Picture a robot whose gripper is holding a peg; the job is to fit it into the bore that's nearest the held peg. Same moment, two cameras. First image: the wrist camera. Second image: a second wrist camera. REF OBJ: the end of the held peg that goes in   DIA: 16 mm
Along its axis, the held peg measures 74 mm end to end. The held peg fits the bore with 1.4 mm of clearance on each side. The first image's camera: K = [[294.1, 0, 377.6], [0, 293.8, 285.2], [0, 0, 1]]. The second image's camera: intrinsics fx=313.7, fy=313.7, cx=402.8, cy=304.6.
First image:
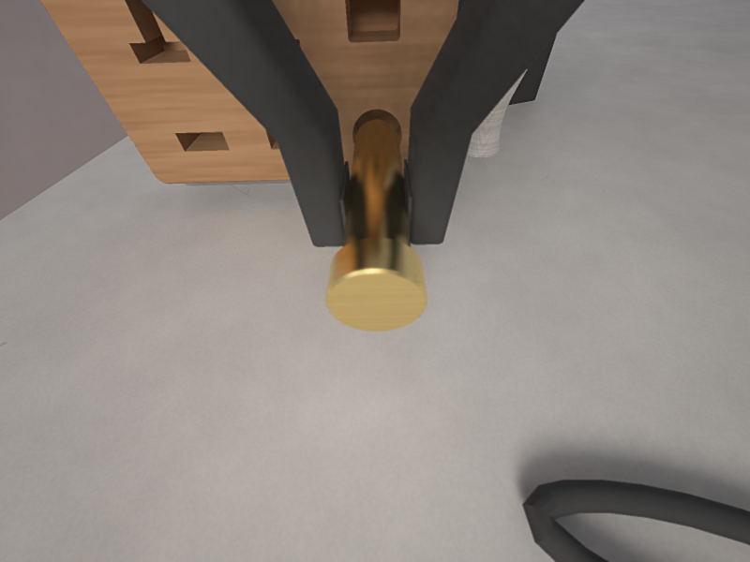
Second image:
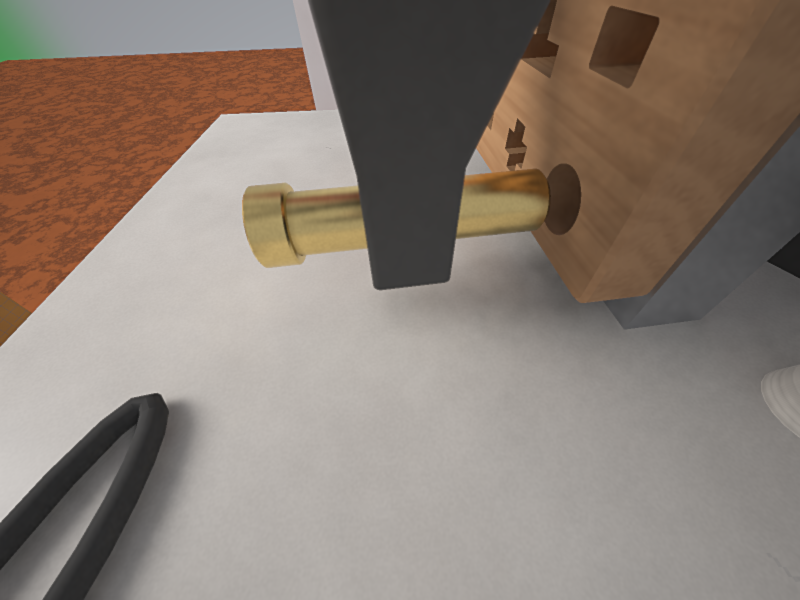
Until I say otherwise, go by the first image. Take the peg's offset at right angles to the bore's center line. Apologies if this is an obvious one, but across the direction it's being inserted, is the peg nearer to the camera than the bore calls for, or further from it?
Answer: nearer
